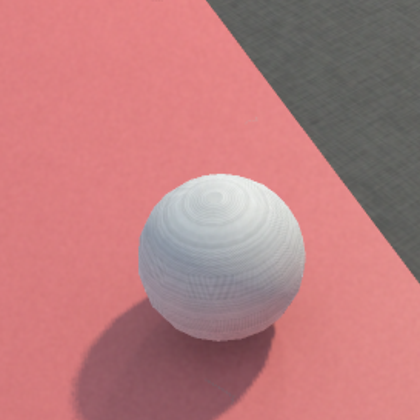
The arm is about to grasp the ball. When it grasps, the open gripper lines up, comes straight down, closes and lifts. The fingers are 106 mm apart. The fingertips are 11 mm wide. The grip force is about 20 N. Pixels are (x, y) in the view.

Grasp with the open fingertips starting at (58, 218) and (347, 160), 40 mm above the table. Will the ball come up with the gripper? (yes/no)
no
